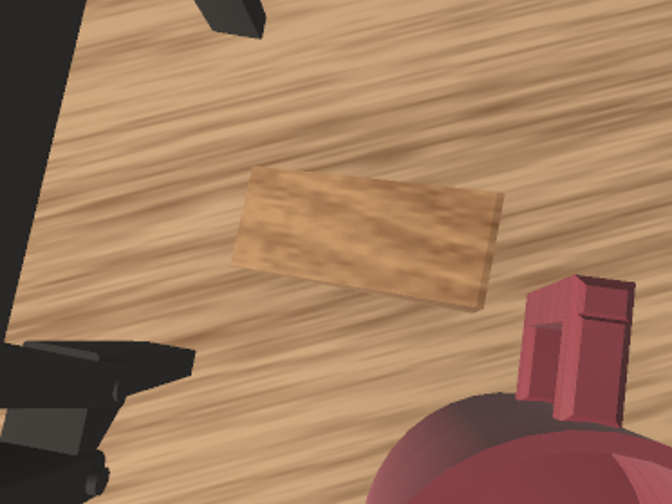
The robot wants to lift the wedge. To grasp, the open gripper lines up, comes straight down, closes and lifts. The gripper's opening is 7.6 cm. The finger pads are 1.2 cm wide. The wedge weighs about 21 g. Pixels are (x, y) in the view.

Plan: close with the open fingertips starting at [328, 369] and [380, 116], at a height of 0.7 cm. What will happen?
It's held firmly, and lifts cleanly.
